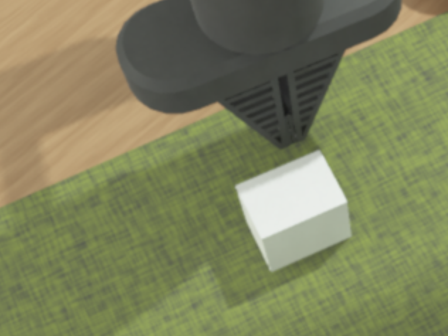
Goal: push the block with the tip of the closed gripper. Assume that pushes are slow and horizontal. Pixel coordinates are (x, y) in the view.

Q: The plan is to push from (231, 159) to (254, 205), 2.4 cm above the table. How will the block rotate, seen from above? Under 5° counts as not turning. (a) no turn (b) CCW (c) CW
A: b
